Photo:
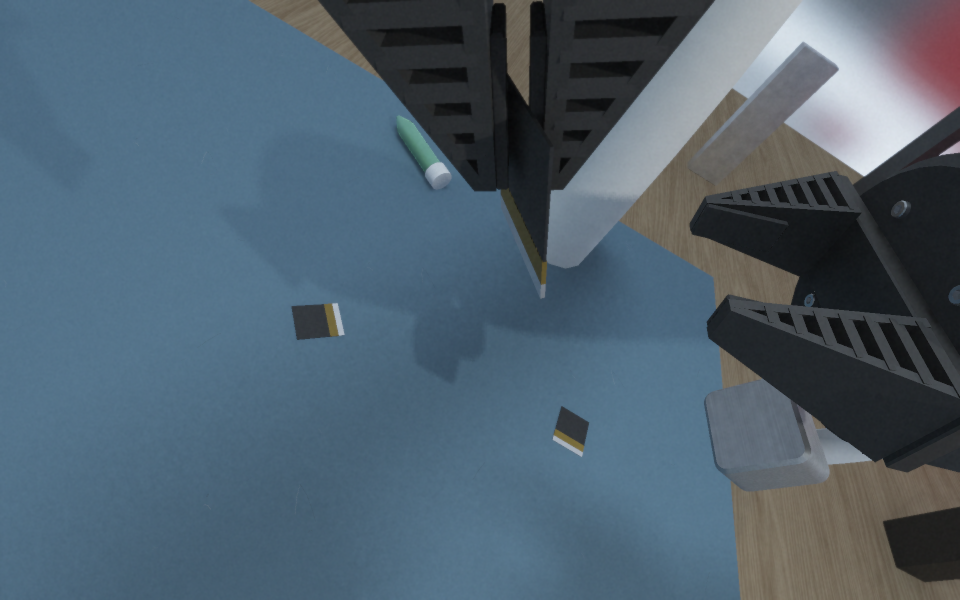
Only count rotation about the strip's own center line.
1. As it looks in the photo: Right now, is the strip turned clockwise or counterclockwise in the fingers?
counterclockwise
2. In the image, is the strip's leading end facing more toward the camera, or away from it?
away
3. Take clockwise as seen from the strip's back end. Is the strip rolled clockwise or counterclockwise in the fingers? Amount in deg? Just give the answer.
16.9° counterclockwise
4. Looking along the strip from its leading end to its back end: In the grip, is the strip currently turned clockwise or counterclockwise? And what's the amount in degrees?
16.9° clockwise
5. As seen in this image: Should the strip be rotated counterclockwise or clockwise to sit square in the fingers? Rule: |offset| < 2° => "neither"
clockwise
